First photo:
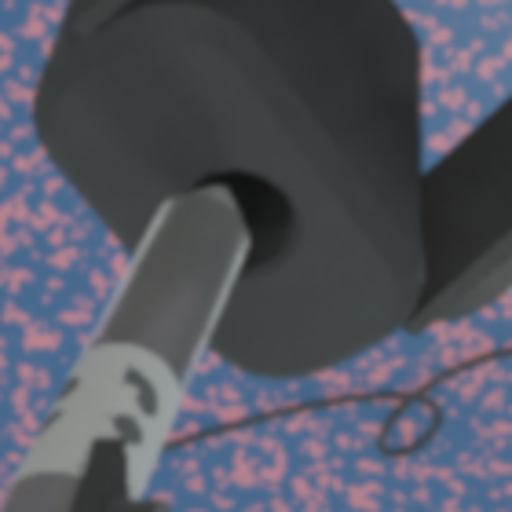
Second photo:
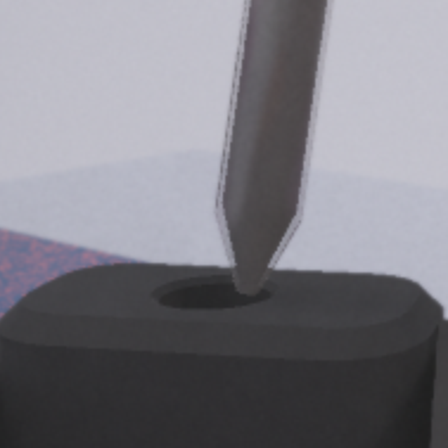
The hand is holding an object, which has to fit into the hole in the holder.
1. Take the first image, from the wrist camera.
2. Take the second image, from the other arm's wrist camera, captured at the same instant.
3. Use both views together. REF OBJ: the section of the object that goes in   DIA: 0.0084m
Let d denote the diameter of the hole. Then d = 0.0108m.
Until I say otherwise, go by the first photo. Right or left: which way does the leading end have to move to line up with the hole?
right
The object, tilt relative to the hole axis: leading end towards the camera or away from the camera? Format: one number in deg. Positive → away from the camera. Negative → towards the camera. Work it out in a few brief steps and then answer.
Leading end at (219, 196)
30 mm back along its center line: (132, 375)
If it were straight, that would be at (180, 403)
The difference has a component of 17.4 px towards the camera
At about 10.38 px/mm, that's 17.4 / 10.38 = 1.7 mm
Its rear end leans asin(1.7 / 30) = 3° that way, so its leading end points away from the camera
So: 3
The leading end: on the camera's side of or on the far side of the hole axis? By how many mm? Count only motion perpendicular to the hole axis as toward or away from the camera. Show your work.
The first photo: leading end at (219, 196), hole at (236, 224)
The second photo: leading end at (247, 291), hole at (215, 291)
Let g be the gap along the axis, d the offset away from the first photo's camera, and s the offset to the right in the first photo
s ≈ -2.0 mm
In the first photo it looks -2.3 mm out along the axis: 0.55 g + 0.84 d + 0.01 s = -2.3
In the second photo it looks -0.2 mm out along the axis: 0.96 g + 0.24 d - 0.11 s = -0.2
Solving: g = 0.3 mm, d = -2.9 mm
So: camera's side, 2.9 mm
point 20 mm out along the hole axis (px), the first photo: (213, 356)
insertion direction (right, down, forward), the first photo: [-0.01, -0.47, 0.88]
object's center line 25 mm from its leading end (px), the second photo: (284, 36)
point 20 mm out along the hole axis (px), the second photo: (213, 87)
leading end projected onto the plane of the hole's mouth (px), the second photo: (247, 294)
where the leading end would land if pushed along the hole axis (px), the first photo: (219, 194)
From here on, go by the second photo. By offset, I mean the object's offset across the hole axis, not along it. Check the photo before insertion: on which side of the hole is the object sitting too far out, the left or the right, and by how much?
The right, 3.0 mm
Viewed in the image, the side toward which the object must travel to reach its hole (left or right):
Left
